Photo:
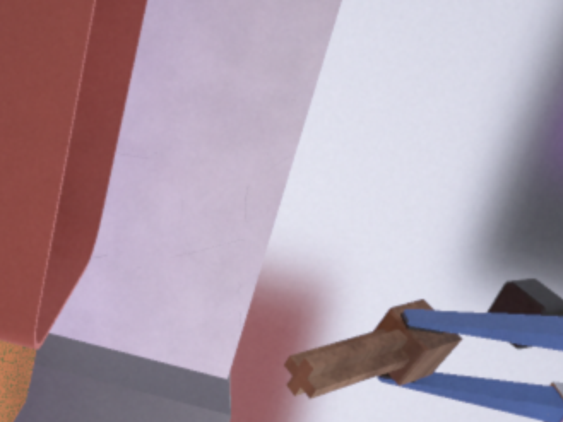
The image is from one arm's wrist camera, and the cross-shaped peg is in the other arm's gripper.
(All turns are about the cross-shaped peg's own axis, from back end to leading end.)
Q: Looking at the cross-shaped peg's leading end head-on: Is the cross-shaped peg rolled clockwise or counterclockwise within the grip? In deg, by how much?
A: clockwise, 9°
